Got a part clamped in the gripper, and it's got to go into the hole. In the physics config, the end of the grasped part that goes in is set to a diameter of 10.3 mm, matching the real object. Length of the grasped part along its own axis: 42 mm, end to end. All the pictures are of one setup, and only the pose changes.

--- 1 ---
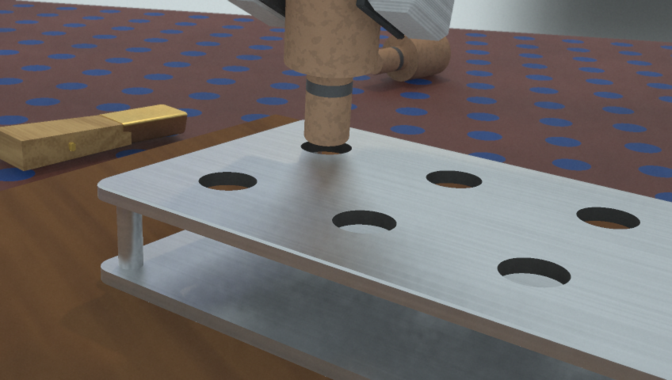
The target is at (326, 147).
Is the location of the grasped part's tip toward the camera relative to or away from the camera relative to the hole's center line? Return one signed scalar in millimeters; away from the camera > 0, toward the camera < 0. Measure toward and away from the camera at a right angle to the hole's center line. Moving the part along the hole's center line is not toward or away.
-0.6

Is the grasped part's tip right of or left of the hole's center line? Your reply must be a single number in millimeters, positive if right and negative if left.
-0.1
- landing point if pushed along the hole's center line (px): (326, 147)

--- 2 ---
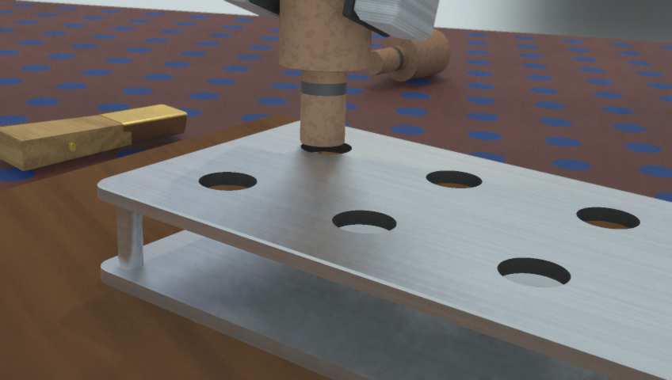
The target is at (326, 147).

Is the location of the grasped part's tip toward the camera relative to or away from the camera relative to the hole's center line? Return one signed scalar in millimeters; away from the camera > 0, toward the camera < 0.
1.1

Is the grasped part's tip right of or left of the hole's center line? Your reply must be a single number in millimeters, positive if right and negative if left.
-1.0
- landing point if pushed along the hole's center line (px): (322, 145)

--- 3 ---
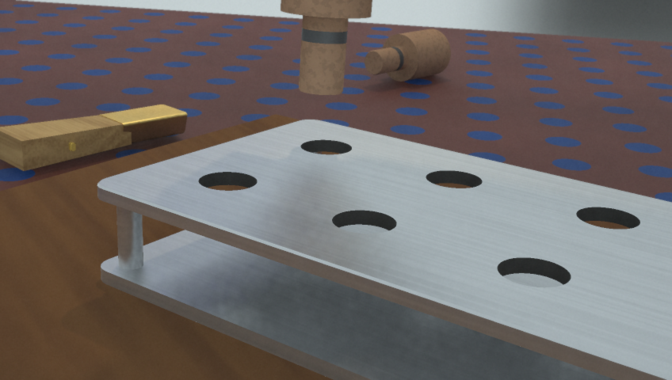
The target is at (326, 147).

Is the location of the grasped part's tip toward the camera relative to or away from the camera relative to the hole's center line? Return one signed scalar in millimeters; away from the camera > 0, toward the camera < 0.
6.3

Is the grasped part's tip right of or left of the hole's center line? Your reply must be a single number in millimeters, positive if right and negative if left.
-1.8
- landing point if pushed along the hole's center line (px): (318, 139)

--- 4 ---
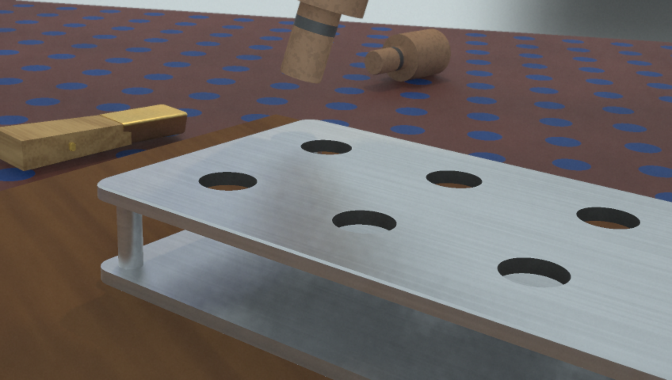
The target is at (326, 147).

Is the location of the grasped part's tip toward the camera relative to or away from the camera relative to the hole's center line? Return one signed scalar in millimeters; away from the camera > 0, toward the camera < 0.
17.6

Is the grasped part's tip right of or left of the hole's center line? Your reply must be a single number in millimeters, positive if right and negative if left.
-6.8
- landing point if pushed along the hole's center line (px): (298, 125)

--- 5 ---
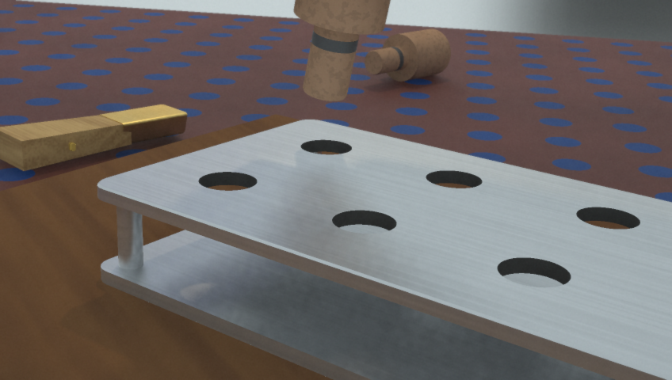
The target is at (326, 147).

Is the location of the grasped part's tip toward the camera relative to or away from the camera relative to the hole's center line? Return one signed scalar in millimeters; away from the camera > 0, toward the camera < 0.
5.2

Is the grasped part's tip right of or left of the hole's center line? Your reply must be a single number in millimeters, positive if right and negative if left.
-1.0
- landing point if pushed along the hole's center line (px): (322, 140)

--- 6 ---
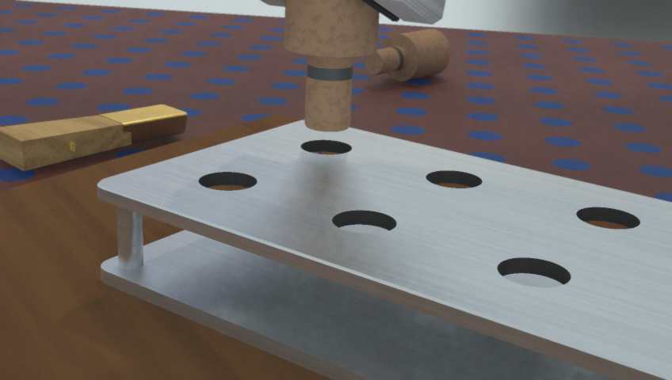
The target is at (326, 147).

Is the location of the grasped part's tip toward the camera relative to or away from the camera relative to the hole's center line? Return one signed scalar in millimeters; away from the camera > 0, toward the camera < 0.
0.0

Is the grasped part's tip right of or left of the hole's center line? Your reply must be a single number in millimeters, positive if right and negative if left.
0.0
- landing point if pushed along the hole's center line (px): (326, 147)

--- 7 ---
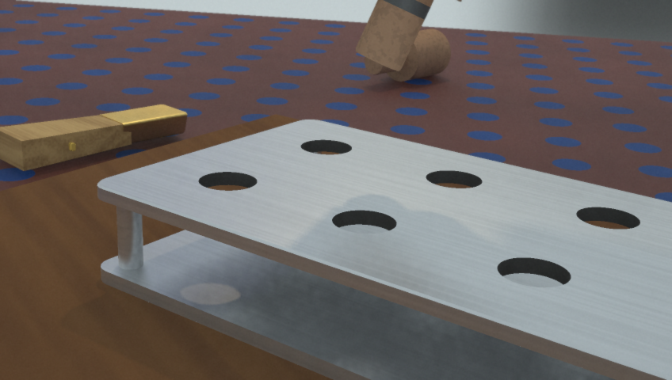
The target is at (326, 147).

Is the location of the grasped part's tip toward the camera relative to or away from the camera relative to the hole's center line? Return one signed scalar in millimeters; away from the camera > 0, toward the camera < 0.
-14.8

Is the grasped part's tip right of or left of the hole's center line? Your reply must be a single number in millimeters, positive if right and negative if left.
10.1
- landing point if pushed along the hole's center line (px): (370, 169)

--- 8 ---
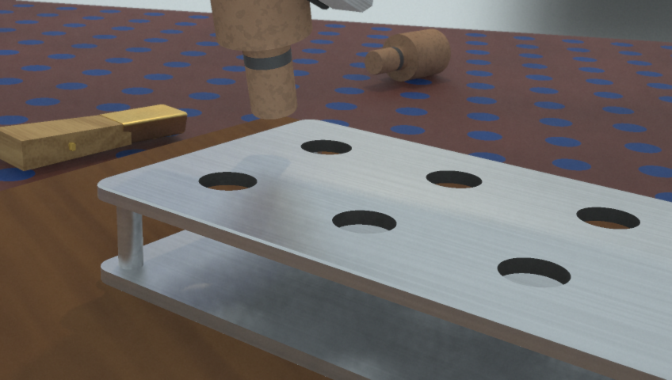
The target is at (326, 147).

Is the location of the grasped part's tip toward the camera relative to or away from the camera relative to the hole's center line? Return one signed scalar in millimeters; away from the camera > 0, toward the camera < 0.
-3.4

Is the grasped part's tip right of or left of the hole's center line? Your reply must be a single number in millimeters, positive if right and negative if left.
-11.9
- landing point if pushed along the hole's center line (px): (273, 149)
